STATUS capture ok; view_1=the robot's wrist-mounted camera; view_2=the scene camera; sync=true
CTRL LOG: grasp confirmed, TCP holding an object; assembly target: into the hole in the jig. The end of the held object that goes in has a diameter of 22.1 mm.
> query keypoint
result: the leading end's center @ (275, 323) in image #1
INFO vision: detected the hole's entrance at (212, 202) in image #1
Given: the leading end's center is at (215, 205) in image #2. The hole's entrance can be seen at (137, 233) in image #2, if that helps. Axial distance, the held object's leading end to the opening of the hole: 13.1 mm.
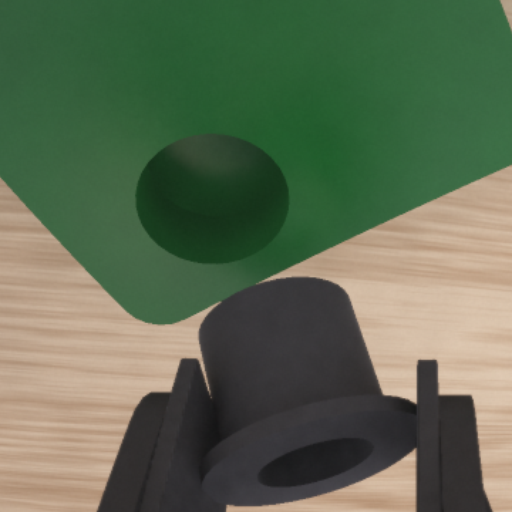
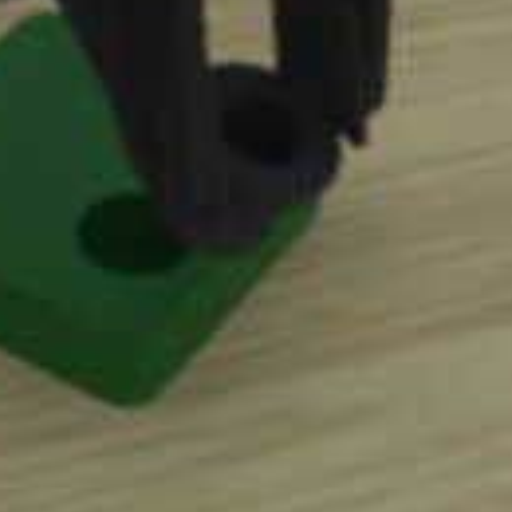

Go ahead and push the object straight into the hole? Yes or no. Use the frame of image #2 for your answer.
No. Tilt the object's rear end 18 degrees left and 8 degrees away from the camera, pivoting on its leading end. Move the object 13.5 mm left and 5.8 mm away from the camera. Then push it straight in.
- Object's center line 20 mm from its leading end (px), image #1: (313, 454)
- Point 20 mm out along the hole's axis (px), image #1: (205, 294)
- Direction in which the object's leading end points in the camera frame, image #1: [-0.32, -0.84, 0.44]
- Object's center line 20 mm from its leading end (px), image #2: (257, 134)
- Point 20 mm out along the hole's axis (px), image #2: (141, 148)
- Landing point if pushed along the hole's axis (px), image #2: (210, 260)
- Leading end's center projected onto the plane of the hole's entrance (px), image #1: (272, 265)
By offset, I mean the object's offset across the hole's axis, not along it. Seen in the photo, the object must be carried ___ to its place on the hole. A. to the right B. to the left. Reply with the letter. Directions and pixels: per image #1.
B
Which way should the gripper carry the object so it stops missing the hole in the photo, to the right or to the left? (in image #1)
It should carry it to the left.
